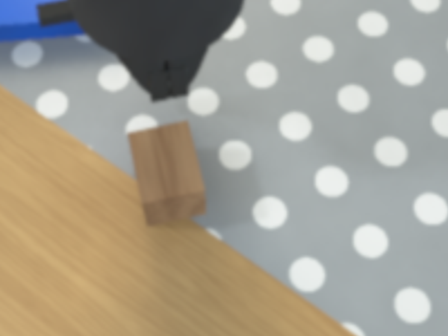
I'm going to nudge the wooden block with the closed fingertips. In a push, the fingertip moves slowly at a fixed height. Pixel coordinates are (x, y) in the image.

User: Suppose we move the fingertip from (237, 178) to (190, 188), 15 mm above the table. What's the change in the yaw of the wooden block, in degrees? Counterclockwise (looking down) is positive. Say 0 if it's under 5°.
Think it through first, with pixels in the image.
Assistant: In the image, it goes mostly left.
The center of mass is at (167, 174).
The push's line passes below the center of mass.
Pushing left, below the center of mass, turns it clockwise.
Answer: -35
